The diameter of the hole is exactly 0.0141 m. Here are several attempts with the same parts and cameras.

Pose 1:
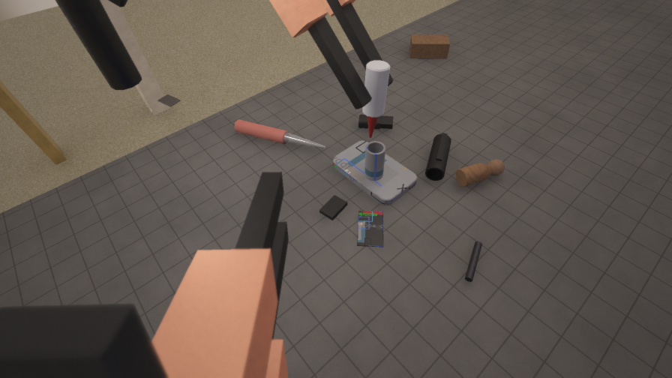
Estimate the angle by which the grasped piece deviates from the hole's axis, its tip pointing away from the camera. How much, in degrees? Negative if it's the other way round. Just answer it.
-4.2
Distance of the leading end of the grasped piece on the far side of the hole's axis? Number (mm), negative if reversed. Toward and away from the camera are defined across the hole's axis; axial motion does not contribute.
7.3
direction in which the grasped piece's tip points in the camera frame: [-0.02, 0.71, 0.71]
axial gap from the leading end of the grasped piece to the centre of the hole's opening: 5.7 mm

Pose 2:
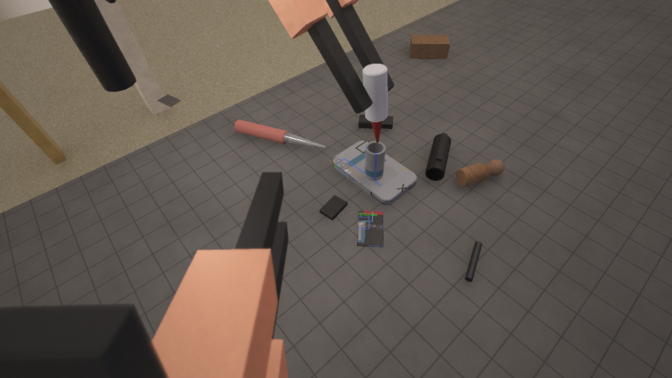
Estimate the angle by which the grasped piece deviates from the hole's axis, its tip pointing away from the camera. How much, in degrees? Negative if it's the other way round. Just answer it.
-3.3
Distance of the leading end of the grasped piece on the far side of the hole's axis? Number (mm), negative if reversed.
-1.8
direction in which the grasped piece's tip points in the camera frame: [0.12, 0.70, 0.70]
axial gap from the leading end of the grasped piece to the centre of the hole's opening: 8.3 mm

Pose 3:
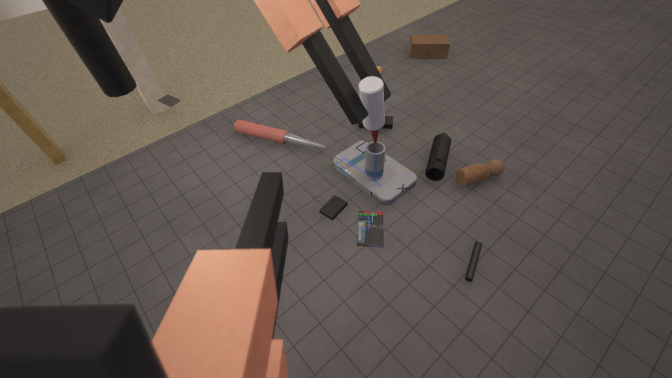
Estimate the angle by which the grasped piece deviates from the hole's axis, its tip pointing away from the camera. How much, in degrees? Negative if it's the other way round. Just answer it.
10.0
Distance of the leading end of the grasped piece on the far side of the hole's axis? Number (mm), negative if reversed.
3.3
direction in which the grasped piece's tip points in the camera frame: [0.15, 0.52, 0.84]
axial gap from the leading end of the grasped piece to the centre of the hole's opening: 2.9 mm

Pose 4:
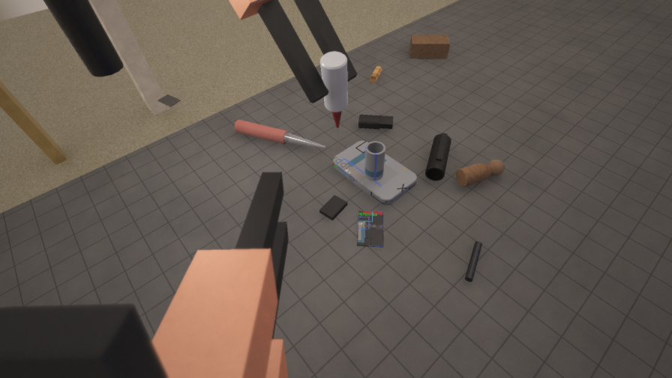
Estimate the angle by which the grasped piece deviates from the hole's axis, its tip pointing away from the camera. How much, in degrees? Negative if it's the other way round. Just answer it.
10.1
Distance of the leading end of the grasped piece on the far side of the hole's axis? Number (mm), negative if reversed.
-1.9
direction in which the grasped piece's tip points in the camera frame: [0.04, 0.52, 0.85]
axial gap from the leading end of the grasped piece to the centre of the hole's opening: 24.7 mm
